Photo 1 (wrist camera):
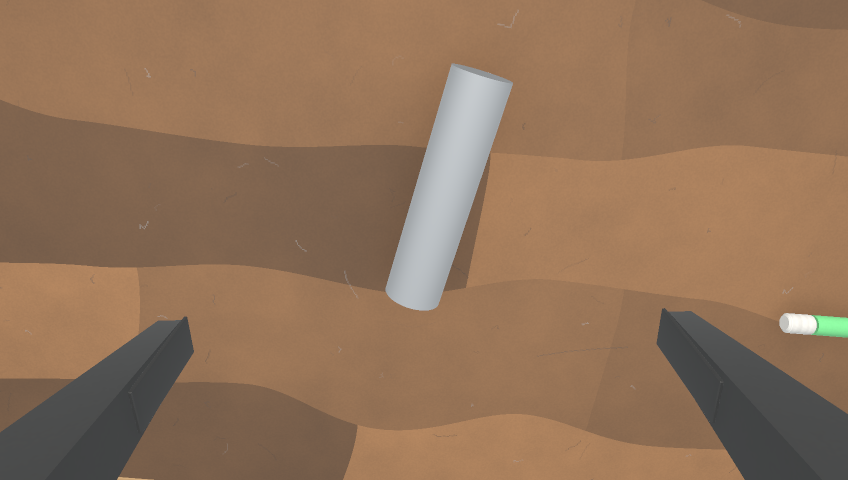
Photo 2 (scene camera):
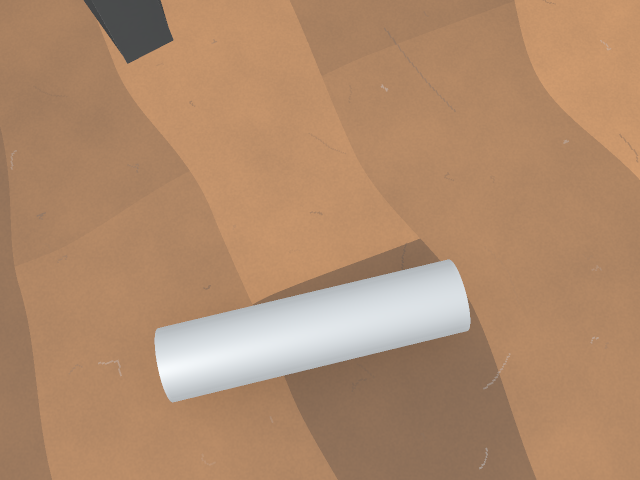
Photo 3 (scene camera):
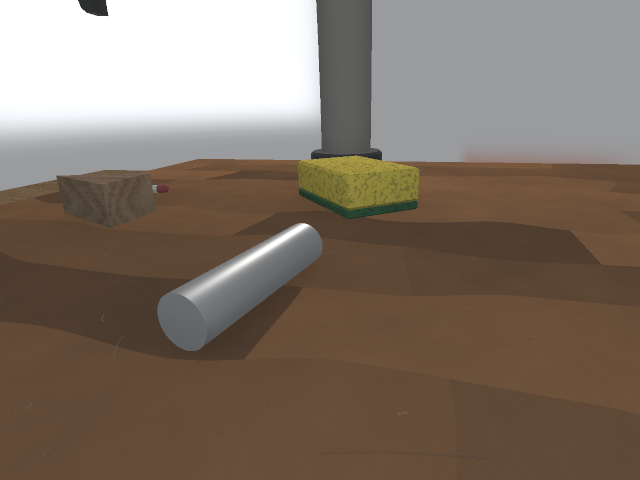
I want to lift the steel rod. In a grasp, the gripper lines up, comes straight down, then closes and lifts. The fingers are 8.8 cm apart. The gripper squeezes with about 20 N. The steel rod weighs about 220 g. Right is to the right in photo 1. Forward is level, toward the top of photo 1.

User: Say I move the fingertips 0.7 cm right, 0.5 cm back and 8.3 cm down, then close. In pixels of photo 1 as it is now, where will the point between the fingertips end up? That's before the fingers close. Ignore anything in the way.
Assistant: (445, 209)

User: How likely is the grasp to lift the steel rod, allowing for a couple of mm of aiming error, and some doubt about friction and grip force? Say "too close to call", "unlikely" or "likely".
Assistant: unlikely

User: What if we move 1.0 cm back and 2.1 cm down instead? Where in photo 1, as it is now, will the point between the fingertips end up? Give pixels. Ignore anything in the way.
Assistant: (424, 319)

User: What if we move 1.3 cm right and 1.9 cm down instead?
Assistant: (485, 284)
